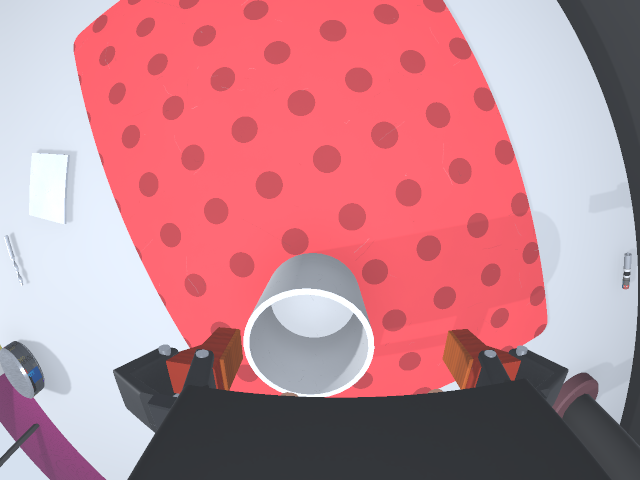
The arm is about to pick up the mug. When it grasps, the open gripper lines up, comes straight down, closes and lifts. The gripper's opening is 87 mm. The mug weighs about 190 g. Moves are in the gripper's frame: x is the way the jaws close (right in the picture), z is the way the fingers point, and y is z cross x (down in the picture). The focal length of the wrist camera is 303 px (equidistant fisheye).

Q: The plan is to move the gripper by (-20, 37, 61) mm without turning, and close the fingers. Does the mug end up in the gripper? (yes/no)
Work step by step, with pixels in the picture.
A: Open fingertips: (240, 342) and (374, 347)
Their height above the table: 59 mm
Way in: clear.
The fingers overlap it by 19 mm from their tips.
Width at the pads: 74 mm
Once gripped, the pads press on it about 10° from head-on.
Weight: about 190 g
Center of mass: (310, 323), 5 mm horizontally from the middle of where it's gripped
The pads can hold that.
Answer: yes
